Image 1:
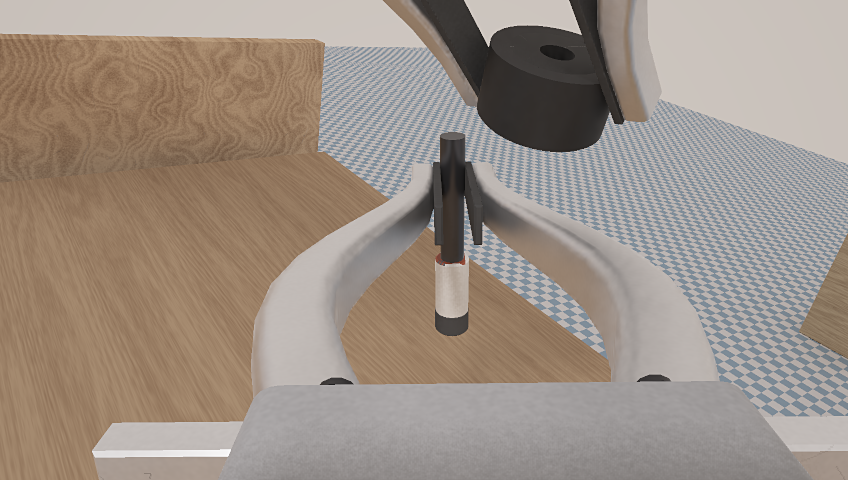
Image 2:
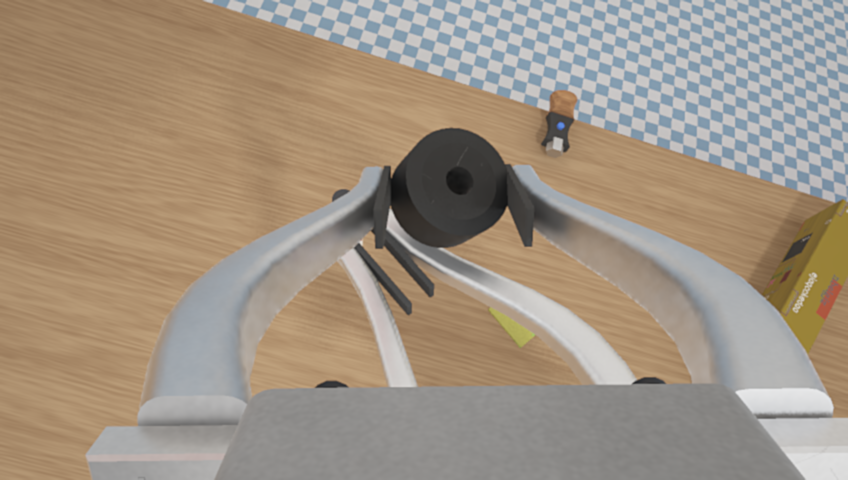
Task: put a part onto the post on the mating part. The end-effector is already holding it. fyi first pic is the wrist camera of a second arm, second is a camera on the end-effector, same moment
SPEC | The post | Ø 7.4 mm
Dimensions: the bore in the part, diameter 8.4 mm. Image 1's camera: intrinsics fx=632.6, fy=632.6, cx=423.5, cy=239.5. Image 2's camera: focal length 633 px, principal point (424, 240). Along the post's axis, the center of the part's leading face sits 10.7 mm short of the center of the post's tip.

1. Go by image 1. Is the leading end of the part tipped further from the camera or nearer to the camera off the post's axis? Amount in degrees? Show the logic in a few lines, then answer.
Leading end at (538, 119)
10 mm back along its center line: (548, 83)
If it were straight, that would be at (541, 79)
The difference has a component of 2.0 px nearer to the camera
At about 1.01 px/mm, that's 2.0 / 1.01 = 2.0 mm
Its tail end leans asin(2.0 / 10) = 12° that way, so its leading end points further from the camera
Final answer: 12° further
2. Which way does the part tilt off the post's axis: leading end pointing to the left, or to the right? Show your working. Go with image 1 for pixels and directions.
Leading end at (538, 119)
10 mm back along its center line: (548, 83)
If it were straight, that would be at (541, 79)
The difference has a component of 7.2 px to the right
At about 4.18 px/mm, that's 7.2 / 4.18 = 1.7 mm
Its tail end leans asin(1.7 / 10) = 10° that way, so its leading end points to the left
Final answer: Left
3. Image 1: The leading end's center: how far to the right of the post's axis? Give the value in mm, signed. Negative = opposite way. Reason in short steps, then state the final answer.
Leading end at (538, 119), post at (452, 135)
Gap along the axis ≈ 10.7 mm
Pushed straight on, it lands at (535, 160)
Its miss has a component of 83.4 px to the right
Scale that way ≈ 3.67 px/mm
Offset = 83.4 / 3.67 = 22.7 mm
Final answer: 22.7
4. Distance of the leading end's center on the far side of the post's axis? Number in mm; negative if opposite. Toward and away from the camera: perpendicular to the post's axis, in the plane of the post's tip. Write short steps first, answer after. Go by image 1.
Image 1: leading end at (538, 119), post at (452, 135)
Image 2: leading end at (437, 198), post at (343, 199)
Let g be the gap along the axis, d the offset away from image 1's camera, and s the offset to the right in image 1
s ≈ 22.7 mm
In image 1 it looks 4.0 mm out along the axis: 0.95 g + 0.31 d - 0.02 s = 4.0
In image 2 it looks -2.7 mm out along the axis: 0.36 g + 0.84 d + 0.41 s = -2.7
Solving: g = 10.9 mm, d = -19.0 mm
Final answer: -19.0
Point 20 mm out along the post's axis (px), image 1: (453, 65)
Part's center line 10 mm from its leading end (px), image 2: (449, 188)
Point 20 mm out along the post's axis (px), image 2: (340, 175)
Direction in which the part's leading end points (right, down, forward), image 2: [-0.33, 0.22, 0.92]
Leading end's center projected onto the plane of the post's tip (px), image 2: (434, 210)
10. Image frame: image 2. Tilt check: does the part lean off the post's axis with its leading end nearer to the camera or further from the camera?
Further
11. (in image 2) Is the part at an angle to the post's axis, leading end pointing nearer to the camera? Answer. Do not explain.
No
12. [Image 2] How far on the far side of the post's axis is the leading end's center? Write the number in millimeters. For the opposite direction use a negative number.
-1.2
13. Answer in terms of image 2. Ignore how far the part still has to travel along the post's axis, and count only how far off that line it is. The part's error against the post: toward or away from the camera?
Toward
